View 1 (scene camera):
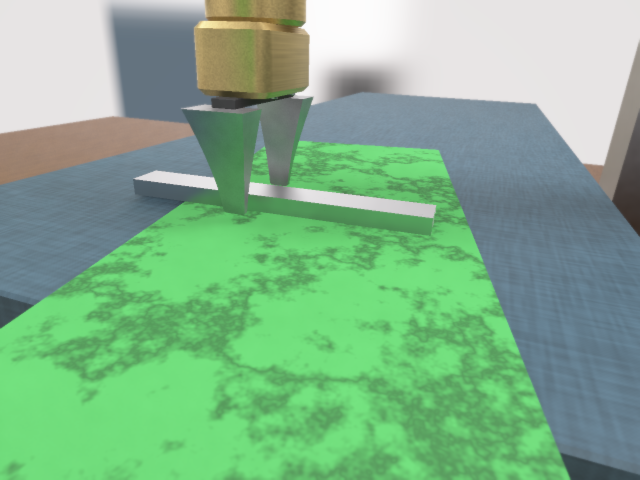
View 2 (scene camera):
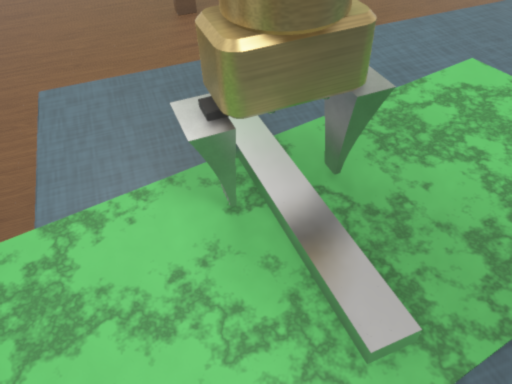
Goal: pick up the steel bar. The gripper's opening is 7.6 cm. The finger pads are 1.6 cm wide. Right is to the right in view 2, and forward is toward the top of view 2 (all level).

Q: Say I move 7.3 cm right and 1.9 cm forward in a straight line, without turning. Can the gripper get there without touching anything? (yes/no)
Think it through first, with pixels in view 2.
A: Path of the gripper's tip: (282, 183) to (380, 163)
Height above the table: 0.6 cm to 0.6 cm
After 2.2 cm, a finger hits the steel bar at (258, 177).
Answer: no
